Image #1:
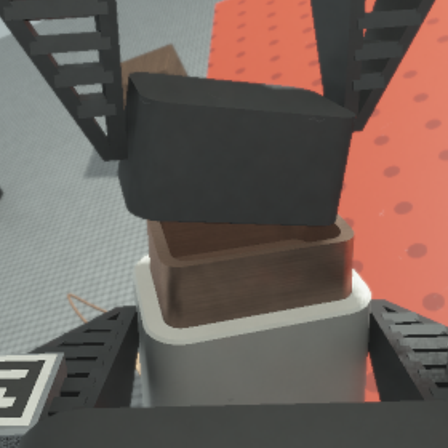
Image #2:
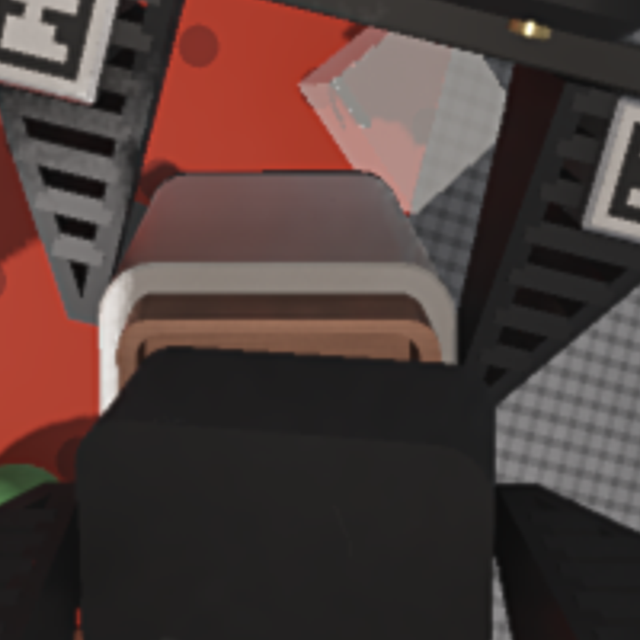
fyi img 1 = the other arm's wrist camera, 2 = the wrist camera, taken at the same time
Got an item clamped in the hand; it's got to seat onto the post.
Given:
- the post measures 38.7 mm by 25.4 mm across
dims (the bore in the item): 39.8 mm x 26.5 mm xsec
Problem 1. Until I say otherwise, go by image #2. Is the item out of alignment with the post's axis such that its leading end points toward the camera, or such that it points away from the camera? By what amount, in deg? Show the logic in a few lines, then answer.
Leading end at (310, 470)
20 mm back along its center line: (280, 558)
If it were straight, that would be at (317, 549)
The difference has a component of 10.1 px away from the camera
At about 9.53 px/mm, that's 10.1 / 9.53 = 1.1 mm
Its rear end leans asin(1.1 / 20) = 3° that way, so its leading end points toward the camera
So: toward, 3 degrees
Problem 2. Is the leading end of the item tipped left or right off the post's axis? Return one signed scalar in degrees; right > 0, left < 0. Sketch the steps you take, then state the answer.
Leading end at (310, 470)
20 mm back along its center line: (280, 558)
If it were straight, that would be at (317, 549)
The difference has a component of 37.1 px left
At about 9.91 px/mm, that's 37.1 / 9.91 = 3.7 mm
Its rear end leans asin(3.7 / 20) = 11° that way, so its leading end points right
So: 11
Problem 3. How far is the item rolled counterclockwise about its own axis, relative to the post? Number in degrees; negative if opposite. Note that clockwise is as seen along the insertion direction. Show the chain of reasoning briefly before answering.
Across its leading end, its midline runs from (137, 456) to (495, 486)
Matched to the post, that would run from (137, 456) to (495, 486)
So it's rolled about 0°
So: 0
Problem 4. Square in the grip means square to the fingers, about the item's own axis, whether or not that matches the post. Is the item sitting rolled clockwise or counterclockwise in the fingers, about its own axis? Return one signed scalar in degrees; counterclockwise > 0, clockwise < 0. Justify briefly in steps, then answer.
Across its leading end, its midline runs from (137, 456) to (495, 486)
Square in the fingers, that would run from (137, 455) to (495, 487)
So it's rolled about 0°
So: 0
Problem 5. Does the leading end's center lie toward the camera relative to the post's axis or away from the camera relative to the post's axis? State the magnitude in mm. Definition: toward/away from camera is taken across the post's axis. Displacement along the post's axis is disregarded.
away, 4.0 mm
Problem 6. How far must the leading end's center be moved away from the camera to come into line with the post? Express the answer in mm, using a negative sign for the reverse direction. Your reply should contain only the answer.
-4.0
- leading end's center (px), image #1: (223, 196)
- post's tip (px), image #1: (246, 222)
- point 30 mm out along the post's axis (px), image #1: (244, 80)
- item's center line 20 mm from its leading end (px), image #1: (237, 102)
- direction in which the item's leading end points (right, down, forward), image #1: [-0.14, 0.97, 0.21]
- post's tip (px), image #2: (277, 424)
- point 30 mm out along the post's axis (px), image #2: (280, 535)
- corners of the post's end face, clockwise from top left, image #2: (115, 320), (441, 320), (439, 527), (118, 525)
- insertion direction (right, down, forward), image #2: [0.04, -0.09, 1.00]
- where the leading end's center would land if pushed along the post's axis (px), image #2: (309, 455)
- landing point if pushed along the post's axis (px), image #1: (223, 216)
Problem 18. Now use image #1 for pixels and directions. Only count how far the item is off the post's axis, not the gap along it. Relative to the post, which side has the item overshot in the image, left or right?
Left
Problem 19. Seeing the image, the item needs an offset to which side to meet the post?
The right
